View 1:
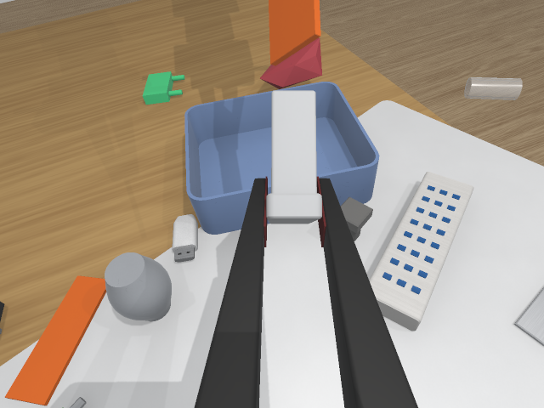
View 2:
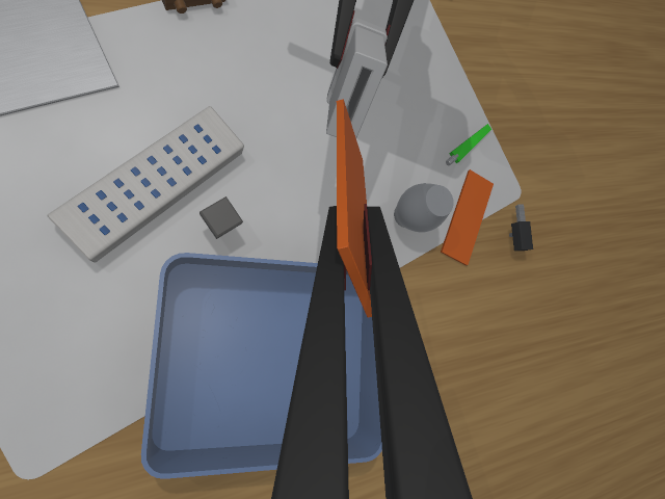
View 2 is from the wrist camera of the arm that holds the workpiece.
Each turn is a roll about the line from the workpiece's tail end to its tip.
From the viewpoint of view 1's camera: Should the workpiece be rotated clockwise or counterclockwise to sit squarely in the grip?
Counterclockwise

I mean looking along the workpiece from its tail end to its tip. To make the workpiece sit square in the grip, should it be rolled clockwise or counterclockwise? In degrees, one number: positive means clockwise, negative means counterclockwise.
18

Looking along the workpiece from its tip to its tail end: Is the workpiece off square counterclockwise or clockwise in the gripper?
Clockwise

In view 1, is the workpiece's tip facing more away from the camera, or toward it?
Toward

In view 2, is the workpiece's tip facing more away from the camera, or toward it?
Away
